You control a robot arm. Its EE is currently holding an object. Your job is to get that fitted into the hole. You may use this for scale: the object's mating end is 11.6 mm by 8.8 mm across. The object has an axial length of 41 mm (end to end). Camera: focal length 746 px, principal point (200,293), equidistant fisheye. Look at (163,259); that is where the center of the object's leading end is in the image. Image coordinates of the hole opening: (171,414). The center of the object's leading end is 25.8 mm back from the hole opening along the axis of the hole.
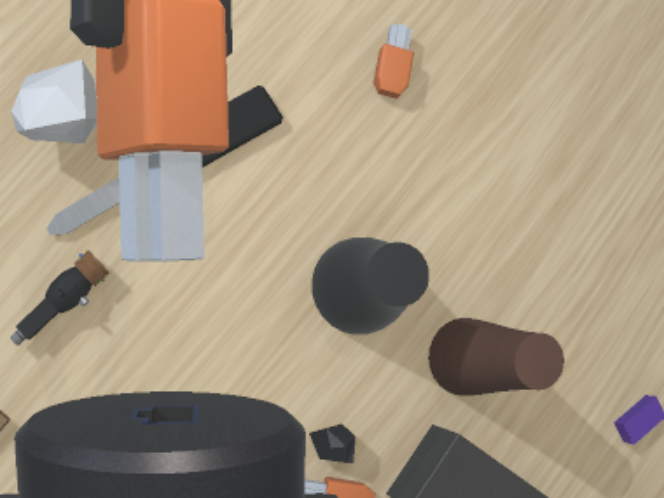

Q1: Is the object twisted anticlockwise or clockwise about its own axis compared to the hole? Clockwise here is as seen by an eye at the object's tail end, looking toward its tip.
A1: anticlockwise
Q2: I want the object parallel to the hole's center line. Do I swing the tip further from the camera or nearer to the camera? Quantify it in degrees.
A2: 2 degrees nearer
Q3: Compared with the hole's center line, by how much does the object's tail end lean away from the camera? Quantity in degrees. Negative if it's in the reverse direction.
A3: -2
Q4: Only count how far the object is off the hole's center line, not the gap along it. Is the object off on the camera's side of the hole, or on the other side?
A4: the camera's side
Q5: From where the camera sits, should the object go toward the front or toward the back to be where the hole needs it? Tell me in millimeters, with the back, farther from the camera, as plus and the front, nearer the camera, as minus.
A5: +13.5 mm
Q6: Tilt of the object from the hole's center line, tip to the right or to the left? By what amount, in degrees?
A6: 1 degree right
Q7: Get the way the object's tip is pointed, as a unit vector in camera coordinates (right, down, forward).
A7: [0.02, 0.99, 0.10]
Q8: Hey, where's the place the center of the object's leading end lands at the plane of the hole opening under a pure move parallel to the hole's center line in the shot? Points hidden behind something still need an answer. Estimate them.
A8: (166,434)
